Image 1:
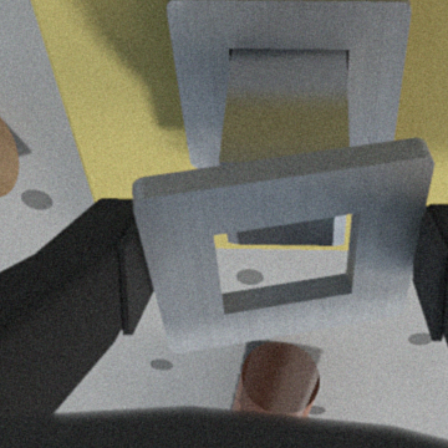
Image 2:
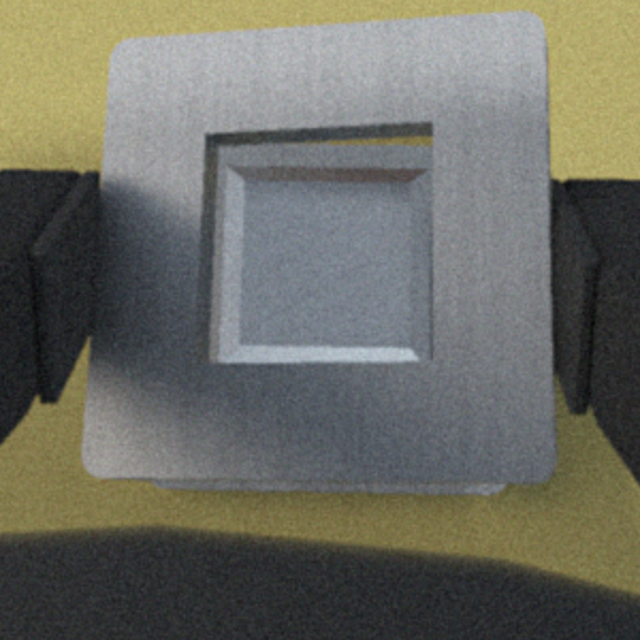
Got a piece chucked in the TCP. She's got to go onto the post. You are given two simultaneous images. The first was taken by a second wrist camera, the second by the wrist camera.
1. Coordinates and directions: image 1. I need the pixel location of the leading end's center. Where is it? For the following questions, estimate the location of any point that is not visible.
(283,245)
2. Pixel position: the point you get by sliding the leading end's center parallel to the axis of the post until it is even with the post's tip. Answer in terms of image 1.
(284,214)
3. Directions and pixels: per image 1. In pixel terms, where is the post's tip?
(284,215)
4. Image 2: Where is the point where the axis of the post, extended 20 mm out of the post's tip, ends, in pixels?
(321,213)
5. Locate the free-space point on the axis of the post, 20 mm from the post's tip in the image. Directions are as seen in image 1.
(280,323)
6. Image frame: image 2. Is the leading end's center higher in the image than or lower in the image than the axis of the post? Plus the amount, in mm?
0 mm
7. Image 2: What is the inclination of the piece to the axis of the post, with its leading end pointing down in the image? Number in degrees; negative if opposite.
1
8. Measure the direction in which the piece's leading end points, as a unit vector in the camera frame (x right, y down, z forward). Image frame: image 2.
[0.23, 0.26, 0.94]
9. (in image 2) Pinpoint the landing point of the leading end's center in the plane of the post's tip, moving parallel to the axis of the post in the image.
(325,265)
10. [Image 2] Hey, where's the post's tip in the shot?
(325,263)
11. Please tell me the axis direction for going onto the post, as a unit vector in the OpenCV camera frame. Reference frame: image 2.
[0.01, 0.25, 0.97]
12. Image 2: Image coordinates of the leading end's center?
(324,252)
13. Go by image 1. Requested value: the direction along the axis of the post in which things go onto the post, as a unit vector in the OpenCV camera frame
[0.02, -0.77, 0.64]
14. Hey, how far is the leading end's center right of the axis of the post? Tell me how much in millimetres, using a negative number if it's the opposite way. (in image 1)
0
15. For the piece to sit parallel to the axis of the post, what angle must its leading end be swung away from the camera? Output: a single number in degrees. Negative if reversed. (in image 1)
0
